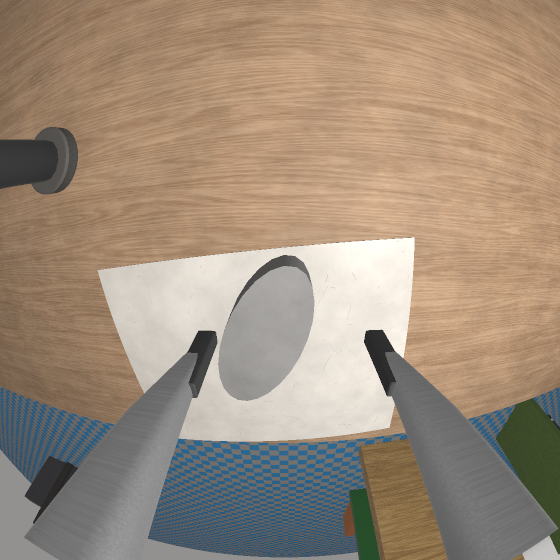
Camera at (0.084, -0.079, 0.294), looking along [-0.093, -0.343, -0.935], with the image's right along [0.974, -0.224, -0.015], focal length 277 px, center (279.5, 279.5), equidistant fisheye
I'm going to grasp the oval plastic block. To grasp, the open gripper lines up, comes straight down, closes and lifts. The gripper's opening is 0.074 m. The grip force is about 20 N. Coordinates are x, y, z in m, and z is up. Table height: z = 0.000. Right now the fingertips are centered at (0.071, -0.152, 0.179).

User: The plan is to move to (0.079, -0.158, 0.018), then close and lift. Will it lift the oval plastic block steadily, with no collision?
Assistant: No.
